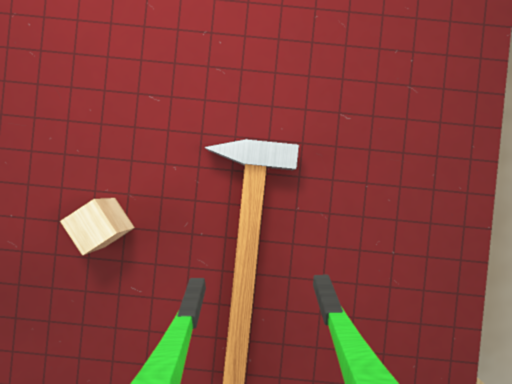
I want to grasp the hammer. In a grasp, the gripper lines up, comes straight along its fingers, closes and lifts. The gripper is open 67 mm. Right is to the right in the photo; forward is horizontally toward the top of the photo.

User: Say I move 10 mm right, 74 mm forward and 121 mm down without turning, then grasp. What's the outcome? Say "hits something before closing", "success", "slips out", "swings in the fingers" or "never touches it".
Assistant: success

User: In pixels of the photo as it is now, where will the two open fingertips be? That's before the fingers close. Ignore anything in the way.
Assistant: (236, 175) and (299, 173)

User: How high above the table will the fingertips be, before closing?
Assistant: 13 mm
